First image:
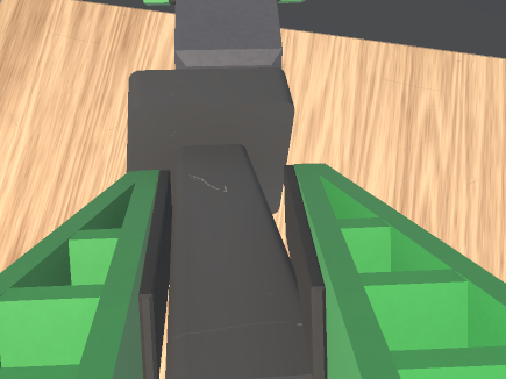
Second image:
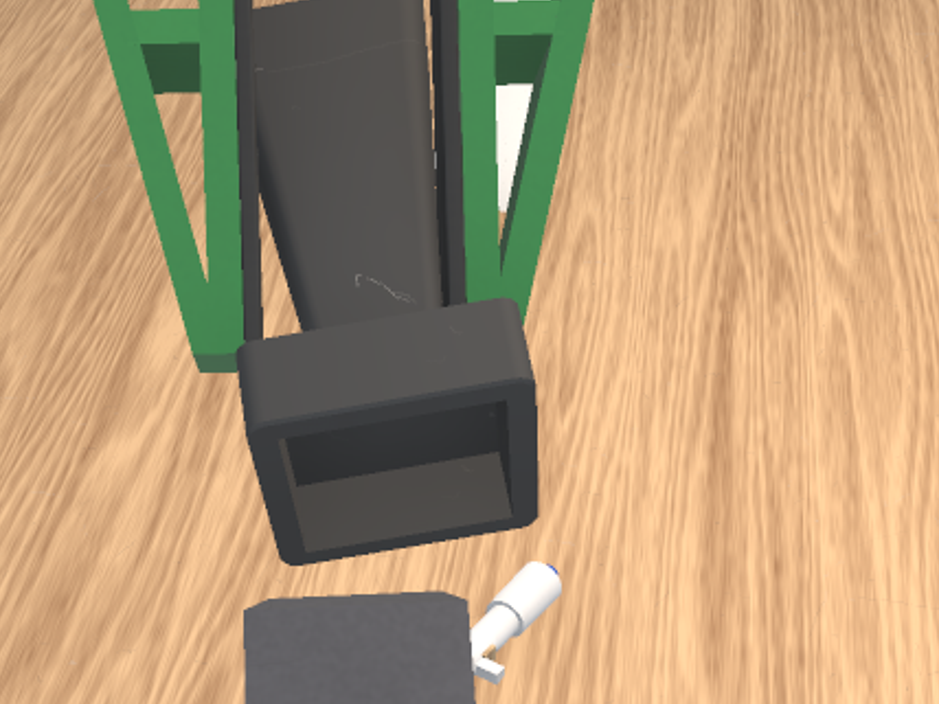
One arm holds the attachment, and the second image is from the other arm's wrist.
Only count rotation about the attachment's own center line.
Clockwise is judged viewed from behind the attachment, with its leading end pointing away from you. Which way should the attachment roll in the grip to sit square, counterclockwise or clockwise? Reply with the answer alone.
Counterclockwise
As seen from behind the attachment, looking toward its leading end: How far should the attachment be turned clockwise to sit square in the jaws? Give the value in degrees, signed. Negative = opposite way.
-6
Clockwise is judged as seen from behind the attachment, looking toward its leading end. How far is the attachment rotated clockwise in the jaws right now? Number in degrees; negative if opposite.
6
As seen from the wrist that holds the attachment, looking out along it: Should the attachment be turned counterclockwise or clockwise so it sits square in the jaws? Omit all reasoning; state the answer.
Counterclockwise
